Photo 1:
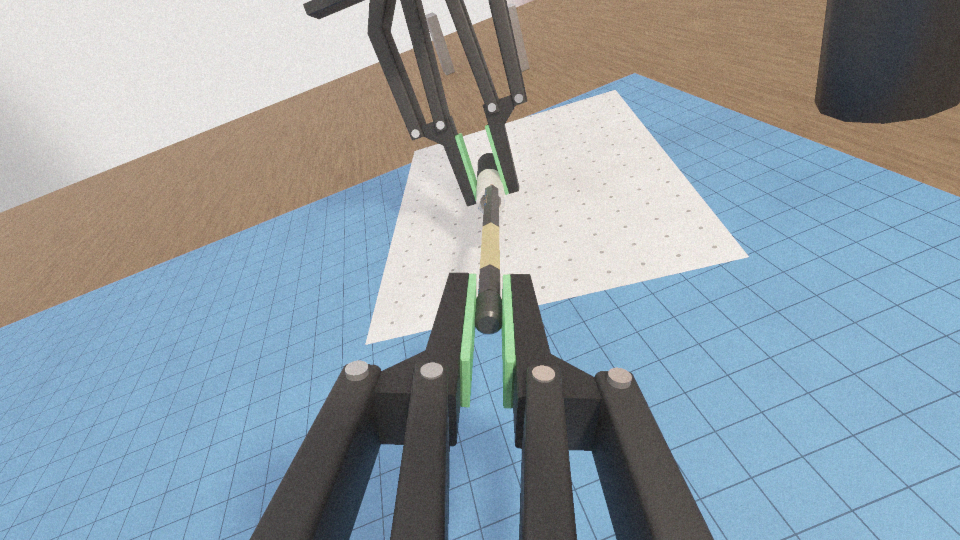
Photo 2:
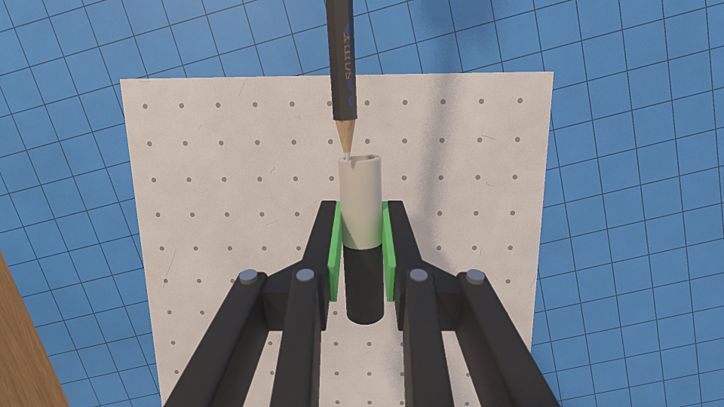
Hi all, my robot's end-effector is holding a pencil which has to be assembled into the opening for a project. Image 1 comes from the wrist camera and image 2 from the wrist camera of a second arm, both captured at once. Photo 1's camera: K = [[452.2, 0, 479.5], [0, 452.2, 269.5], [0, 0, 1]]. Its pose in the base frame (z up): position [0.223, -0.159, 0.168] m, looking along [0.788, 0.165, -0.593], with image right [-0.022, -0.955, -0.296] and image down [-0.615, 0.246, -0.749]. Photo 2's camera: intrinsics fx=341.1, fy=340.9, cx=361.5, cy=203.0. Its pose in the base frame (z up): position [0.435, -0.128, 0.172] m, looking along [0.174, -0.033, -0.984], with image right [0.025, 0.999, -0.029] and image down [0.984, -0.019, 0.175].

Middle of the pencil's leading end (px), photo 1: (491, 184)
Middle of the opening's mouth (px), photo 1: (490, 202)
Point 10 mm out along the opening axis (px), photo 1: (490, 209)
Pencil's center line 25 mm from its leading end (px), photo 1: (491, 199)
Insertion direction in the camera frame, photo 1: [0.01, -0.52, 0.86]
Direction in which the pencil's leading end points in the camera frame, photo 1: [0.03, -0.46, 0.89]
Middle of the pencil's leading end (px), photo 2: (347, 162)
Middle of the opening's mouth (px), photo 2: (359, 157)
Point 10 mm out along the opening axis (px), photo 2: (358, 129)
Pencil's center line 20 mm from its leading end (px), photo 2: (344, 99)
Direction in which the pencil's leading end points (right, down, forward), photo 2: [0.04, 0.93, 0.36]
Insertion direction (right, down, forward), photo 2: [0.04, 0.96, 0.29]
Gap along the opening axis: 0.000 m
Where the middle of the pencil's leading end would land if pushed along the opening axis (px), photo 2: (347, 162)
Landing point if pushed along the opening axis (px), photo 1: (491, 183)
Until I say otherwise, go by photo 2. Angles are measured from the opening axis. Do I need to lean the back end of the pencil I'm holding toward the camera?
No.
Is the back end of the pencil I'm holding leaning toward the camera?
Yes.
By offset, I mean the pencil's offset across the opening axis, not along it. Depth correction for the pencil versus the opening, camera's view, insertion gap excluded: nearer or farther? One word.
farther
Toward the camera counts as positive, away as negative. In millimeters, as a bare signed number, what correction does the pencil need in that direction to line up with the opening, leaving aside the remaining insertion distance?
-10
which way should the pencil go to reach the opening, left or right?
right
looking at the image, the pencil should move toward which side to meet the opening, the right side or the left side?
the right side
